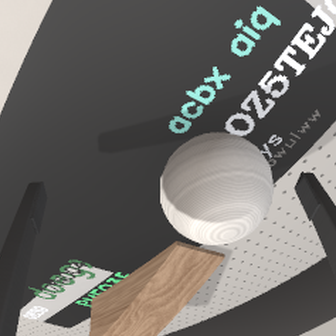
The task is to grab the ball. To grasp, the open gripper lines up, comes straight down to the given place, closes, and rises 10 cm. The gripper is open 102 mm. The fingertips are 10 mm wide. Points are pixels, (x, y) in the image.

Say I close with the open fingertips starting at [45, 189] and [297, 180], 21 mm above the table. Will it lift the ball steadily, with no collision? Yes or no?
Yes
